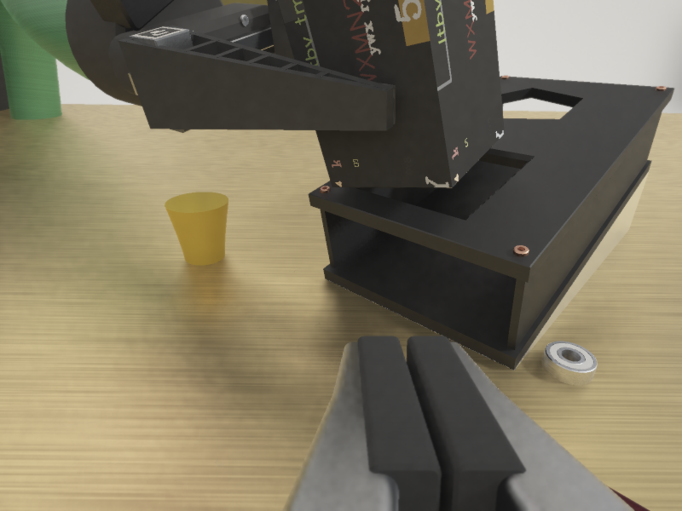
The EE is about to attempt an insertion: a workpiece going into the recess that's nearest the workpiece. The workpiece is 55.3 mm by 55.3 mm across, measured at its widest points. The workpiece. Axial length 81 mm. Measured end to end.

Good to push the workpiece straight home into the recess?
Not yet. Tilt the workpiece's tail end 9° right and 6° towards the camera, pivoting on its leading end. Roll it 7° clockwise, as seen from its tail end. Shift the workpiece 8.3 mm right and 5.7 mm away from the camera. Then guide it straight in.
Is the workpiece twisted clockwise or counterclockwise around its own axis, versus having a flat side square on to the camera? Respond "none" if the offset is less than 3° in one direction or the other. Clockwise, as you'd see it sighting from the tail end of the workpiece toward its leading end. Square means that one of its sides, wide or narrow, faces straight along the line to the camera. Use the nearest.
clockwise
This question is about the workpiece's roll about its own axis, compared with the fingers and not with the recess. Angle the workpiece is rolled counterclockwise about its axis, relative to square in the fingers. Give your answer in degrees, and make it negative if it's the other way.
0
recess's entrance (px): (437, 170)
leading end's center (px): (418, 161)
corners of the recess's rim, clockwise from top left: (348, 183), (419, 137), (528, 157), (463, 216)
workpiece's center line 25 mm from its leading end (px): (407, 102)
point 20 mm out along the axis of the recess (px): (438, 126)
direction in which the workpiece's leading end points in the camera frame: [0.26, 0.84, 0.47]
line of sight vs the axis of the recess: 64°
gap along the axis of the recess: 7.6 mm
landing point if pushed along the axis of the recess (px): (419, 177)
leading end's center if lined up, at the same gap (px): (437, 154)
